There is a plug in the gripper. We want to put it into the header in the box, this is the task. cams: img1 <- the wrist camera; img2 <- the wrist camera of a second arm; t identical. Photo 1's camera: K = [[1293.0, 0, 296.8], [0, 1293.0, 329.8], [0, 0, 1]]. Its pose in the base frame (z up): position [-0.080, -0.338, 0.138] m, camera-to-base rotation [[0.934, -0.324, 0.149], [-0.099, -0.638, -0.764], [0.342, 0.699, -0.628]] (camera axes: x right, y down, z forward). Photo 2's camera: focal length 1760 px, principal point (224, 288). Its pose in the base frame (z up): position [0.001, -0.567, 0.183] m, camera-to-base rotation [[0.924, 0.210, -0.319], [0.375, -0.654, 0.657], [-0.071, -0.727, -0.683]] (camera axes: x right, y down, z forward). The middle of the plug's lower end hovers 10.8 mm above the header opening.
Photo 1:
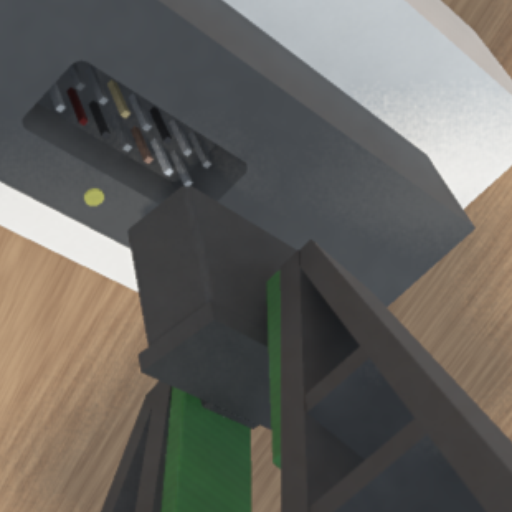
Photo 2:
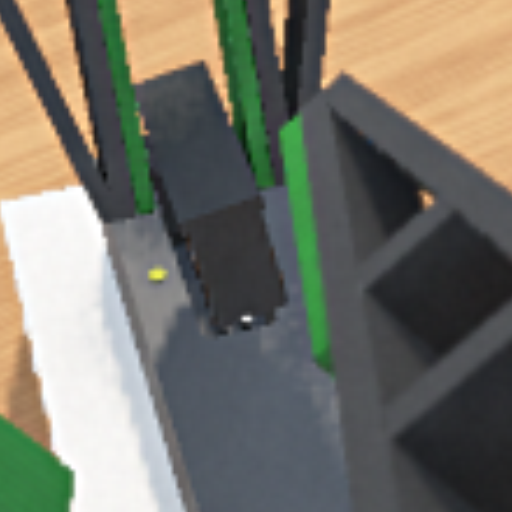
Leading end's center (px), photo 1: (238, 254)
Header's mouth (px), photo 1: (141, 146)
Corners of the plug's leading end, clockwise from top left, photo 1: (123, 230), (185, 180), (342, 276), (283, 317)
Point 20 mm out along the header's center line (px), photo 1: (199, 280)
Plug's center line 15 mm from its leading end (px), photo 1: (267, 374)
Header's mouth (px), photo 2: (216, 263)
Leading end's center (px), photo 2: (228, 250)
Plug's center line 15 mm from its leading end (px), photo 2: (196, 151)
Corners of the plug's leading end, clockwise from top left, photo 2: (171, 199), (238, 175), (291, 305), (218, 331)
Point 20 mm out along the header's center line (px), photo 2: (203, 134)
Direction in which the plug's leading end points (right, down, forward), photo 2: [0.23, 0.70, 0.68]
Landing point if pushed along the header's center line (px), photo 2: (235, 317)
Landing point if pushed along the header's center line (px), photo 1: (206, 187)

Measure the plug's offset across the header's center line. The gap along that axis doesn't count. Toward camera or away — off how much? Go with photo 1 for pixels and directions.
8.9 mm away from the camera.

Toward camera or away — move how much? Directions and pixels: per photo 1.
8.9 mm toward the camera.

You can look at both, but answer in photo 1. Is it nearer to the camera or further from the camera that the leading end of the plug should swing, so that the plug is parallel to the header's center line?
Further

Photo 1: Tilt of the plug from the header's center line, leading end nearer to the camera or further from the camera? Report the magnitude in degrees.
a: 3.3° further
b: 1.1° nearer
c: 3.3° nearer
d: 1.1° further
c

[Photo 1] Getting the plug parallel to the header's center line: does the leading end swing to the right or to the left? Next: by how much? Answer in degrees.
Left, 8.8°

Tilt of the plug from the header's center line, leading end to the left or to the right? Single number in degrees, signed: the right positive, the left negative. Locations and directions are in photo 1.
8.8
